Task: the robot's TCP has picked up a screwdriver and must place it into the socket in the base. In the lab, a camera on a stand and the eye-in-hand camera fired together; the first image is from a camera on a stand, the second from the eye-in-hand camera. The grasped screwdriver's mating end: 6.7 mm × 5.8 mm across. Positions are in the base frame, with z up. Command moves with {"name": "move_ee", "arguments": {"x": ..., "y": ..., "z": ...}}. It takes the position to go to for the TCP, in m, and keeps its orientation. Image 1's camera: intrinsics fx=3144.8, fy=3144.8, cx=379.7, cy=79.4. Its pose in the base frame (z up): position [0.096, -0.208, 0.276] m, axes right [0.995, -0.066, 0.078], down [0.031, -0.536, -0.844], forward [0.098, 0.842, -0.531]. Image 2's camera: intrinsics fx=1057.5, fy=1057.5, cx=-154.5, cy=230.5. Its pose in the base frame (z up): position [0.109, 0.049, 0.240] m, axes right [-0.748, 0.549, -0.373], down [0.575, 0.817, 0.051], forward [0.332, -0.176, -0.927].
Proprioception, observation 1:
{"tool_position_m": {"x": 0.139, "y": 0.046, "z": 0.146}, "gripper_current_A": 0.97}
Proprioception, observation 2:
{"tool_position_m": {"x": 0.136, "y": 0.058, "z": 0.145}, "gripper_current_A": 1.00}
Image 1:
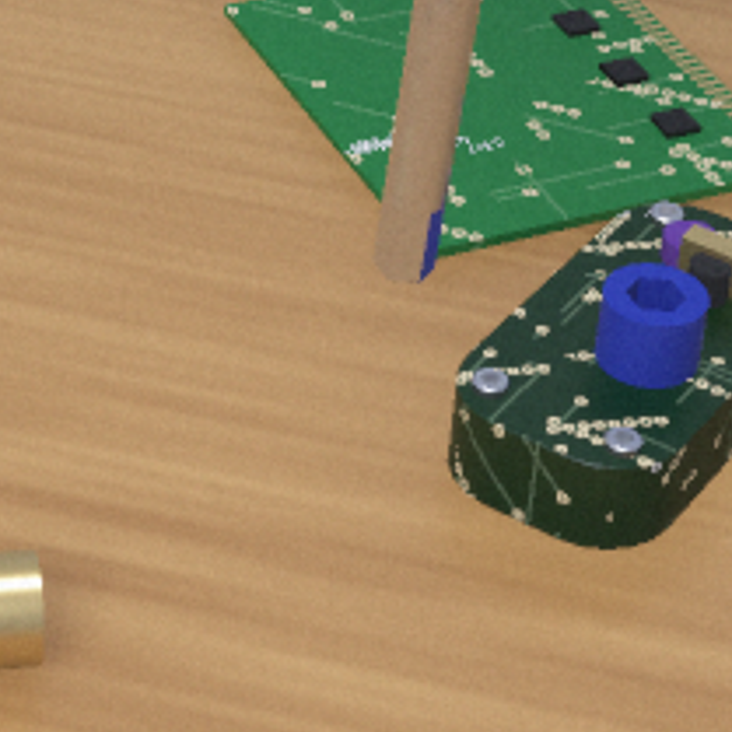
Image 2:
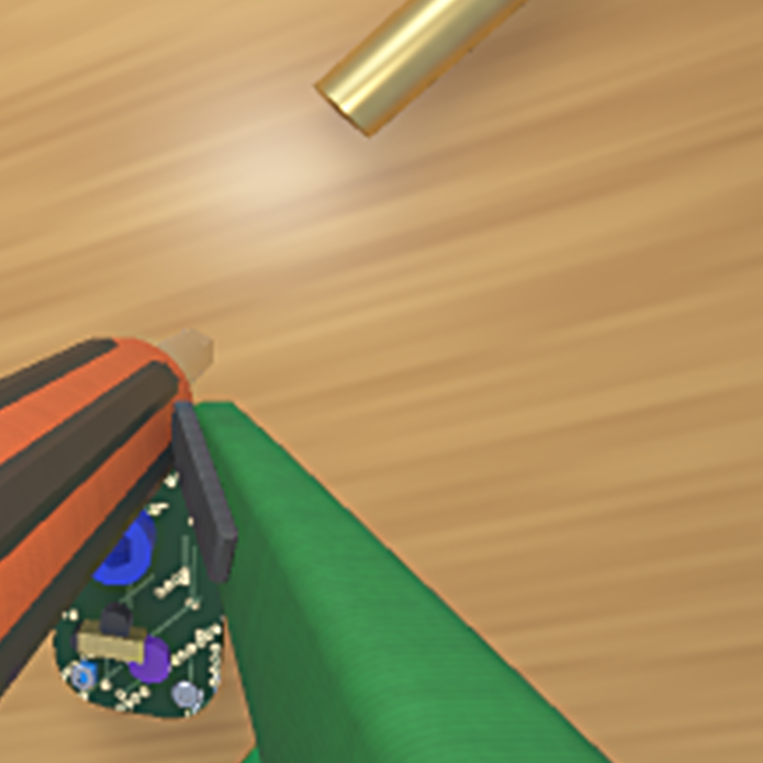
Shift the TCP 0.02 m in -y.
{"name": "move_ee", "arguments": {"x": 0.136, "y": 0.038, "z": 0.145}}
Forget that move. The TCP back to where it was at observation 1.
{"name": "move_ee", "arguments": {"x": 0.139, "y": 0.046, "z": 0.146}}
